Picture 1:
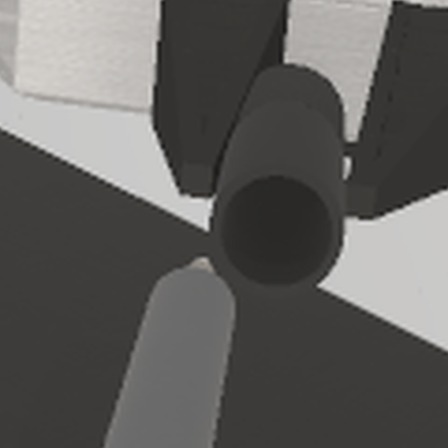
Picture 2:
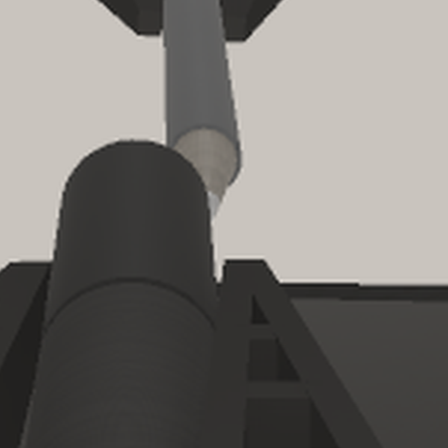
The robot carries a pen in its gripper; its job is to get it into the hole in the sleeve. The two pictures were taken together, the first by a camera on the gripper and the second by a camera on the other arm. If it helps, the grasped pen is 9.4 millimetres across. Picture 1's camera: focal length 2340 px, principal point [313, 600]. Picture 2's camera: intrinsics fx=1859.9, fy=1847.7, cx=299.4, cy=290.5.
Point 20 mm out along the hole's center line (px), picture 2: [137, 155]
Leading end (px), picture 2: [209, 219]
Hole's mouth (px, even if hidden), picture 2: [135, 209]
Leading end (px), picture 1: [203, 260]
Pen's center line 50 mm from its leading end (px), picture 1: [174, 382]
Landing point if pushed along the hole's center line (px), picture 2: [210, 235]
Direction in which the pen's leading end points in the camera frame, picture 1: [0.01, -0.37, 0.93]
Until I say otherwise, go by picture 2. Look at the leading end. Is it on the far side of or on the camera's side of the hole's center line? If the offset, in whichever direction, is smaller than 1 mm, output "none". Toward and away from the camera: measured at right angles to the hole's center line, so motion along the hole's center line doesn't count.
Far side
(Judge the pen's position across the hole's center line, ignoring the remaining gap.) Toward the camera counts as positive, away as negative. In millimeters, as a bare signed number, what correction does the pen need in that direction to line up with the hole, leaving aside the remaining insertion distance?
3.2
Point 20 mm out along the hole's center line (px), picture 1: [271, 272]
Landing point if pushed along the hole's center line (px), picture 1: [206, 250]
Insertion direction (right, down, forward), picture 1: [0.01, -0.37, 0.93]
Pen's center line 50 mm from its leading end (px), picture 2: [199, 99]
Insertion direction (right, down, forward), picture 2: [0.07, 0.37, -0.93]
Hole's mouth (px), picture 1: [276, 231]
